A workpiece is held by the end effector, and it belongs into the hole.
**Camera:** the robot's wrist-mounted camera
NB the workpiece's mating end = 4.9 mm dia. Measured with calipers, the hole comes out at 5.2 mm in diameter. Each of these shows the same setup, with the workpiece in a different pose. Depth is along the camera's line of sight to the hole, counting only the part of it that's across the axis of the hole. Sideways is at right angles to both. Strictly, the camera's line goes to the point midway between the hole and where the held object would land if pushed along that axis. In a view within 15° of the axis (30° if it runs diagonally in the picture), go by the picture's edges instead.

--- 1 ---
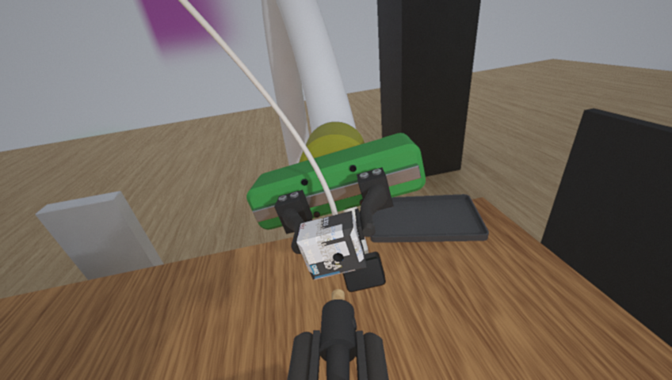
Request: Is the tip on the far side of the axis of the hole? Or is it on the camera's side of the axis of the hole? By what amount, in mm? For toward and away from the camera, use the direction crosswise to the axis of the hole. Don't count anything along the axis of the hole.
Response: 0 mm
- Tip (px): (338, 293)
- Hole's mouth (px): (338, 257)
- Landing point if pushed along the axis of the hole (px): (338, 257)

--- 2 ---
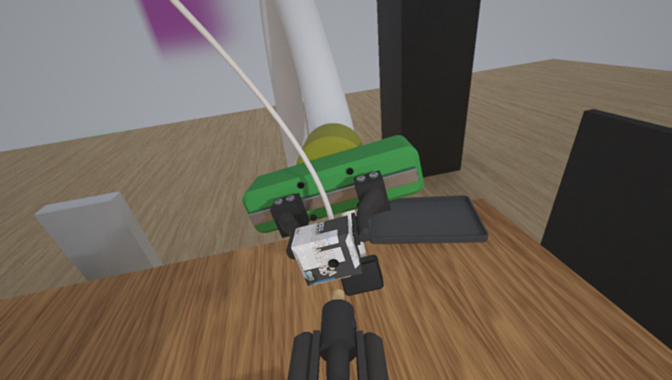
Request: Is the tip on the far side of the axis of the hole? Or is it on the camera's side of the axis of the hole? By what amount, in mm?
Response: Camera's side, 1 mm
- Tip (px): (338, 293)
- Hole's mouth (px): (333, 263)
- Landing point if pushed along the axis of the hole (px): (338, 261)

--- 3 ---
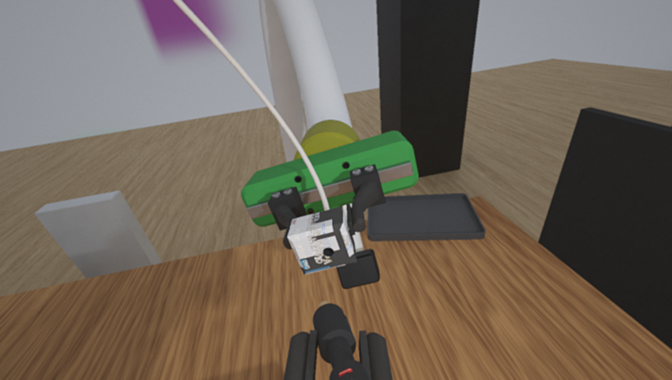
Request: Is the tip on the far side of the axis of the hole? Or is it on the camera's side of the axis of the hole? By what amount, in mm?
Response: Far side, 7 mm
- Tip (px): (324, 306)
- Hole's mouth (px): (328, 252)
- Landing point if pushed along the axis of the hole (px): (327, 263)

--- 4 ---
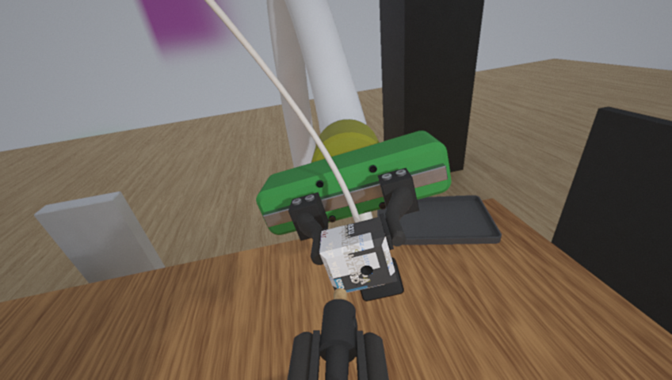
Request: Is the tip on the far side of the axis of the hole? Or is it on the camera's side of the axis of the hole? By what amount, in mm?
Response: Far side, 3 mm
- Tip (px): (340, 292)
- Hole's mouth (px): (366, 270)
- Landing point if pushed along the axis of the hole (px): (340, 278)

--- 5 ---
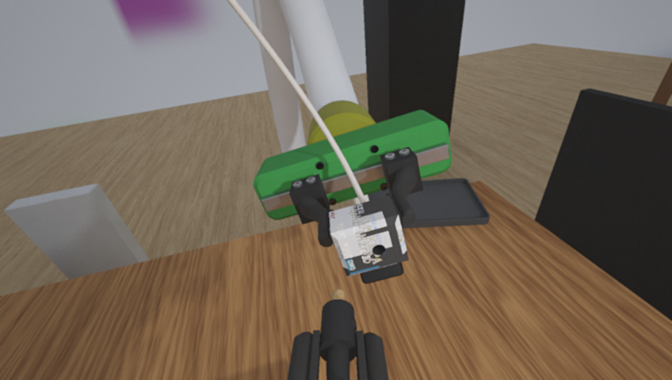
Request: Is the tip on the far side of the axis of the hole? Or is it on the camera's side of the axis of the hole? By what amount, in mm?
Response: Far side, 10 mm
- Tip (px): (338, 293)
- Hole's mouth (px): (378, 249)
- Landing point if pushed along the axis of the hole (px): (336, 277)

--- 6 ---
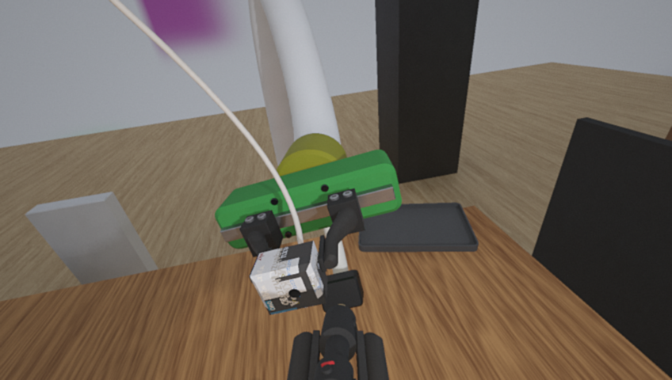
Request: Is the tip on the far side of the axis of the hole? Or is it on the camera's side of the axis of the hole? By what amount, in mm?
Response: Camera's side, 3 mm
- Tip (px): (341, 309)
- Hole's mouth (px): (294, 293)
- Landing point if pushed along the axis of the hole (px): (341, 291)

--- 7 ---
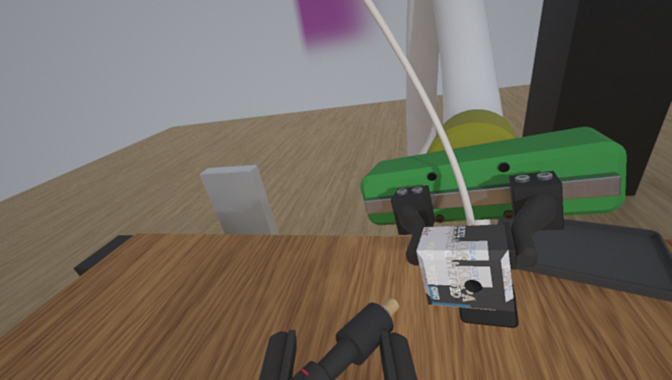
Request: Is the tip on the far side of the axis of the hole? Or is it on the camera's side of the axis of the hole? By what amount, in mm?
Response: Far side, 15 mm
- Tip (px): (393, 303)
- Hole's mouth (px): (473, 286)
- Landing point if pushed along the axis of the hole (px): (395, 298)

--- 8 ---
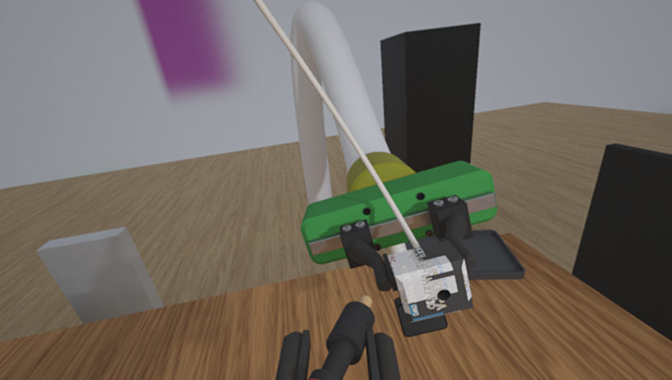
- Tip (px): (365, 300)
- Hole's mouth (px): (443, 295)
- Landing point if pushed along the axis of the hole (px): (365, 295)
